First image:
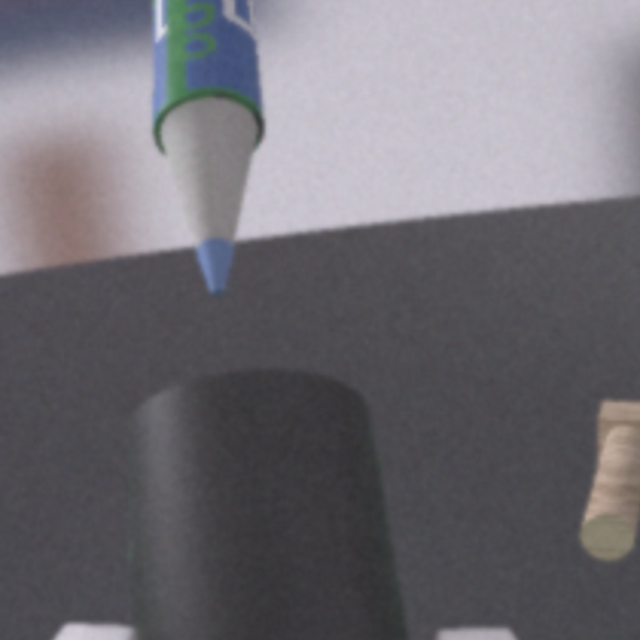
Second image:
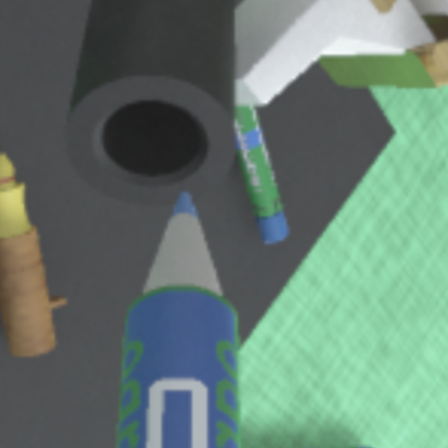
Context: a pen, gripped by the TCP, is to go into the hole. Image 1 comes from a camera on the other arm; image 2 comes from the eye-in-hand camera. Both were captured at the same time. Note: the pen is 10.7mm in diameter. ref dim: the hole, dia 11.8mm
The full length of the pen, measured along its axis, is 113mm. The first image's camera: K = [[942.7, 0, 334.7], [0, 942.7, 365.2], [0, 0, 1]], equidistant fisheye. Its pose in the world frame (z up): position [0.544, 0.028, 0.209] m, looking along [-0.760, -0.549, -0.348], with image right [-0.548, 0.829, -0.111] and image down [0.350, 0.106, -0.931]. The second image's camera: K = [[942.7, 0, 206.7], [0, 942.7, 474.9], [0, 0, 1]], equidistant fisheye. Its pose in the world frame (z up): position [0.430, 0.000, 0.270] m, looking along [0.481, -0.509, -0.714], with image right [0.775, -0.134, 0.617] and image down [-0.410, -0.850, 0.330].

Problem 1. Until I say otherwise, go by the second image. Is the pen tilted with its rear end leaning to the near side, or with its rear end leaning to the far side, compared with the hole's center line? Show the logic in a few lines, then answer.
Leading end at (184, 195)
30 mm back along its center line: (179, 421)
If it were straight, that would be at (175, 427)
The difference has a component of 5.5 px to the near side
At about 6.25 px/mm, that's 5.5 / 6.25 = 0.9 mm
Its rear end leans asin(0.9 / 30) = 2° that way, so its leading end points to the far side
So: near side
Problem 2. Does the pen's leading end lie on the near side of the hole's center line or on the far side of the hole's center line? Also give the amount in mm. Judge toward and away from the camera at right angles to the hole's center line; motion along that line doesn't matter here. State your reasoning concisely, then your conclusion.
The second image: leading end at (184, 195), hole at (150, 144)
The first image: leading end at (217, 293), hole at (248, 432)
Let g be the gap along the axis, d the offset away from the second image's camera, and s the offset to the right in the second image
s ≈ 4.2 mm
In the second image it looks 5.3 mm out along the axis: 0.64 g + 0.77 d - 0.02 s = 5.3
In the first image it looks 11.8 mm out along the axis: 0.89 g - 0.31 d + 0.32 s = 11.8
Solving: g = 11.0 mm, d = -2.2 mm
So: 2.2 mm to the near side
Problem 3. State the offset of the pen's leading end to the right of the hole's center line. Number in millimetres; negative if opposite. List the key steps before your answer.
Leading end at (184, 195), hole at (150, 144)
Gap along the axis ≈ 11.0 mm
Pushed straight in, it lands at (187, 133)
Its miss has a component of 36.4 px right
Scale that way ≈ 8.58 px/mm
Offset = 36.4 / 8.58 = 4.2 mm
So: 4.2
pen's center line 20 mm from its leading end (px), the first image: (208, 121)
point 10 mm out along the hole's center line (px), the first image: (238, 329)
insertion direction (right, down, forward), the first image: [0.13, 0.86, -0.50]
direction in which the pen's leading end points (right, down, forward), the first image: [0.12, 0.87, -0.48]
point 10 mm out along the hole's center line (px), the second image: (145, 201)
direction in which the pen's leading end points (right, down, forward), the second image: [0.00, -0.85, 0.53]
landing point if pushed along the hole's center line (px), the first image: (227, 408)
